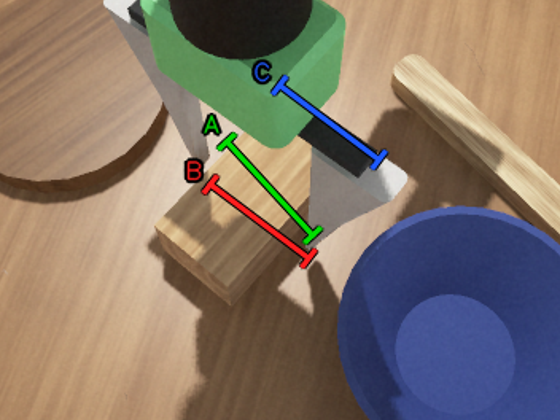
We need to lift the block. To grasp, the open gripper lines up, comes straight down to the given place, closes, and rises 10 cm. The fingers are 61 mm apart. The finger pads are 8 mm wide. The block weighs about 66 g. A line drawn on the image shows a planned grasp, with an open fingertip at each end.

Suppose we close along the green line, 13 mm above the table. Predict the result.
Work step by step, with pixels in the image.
Open fingertips: [226, 141] and [312, 235]
Way in: clear.
The fingers overlap it by 18 mm from their tips.
Width at the pads: 42 mm
Once gripped, the pads press on it about 10° from head-on.
Weight: about 66 g
Center of mass: [257, 198], 8 mm horizontally from the middle of where it's gripped
The pads can hold that.
Answer: It's held firmly, and lifts cleanly.
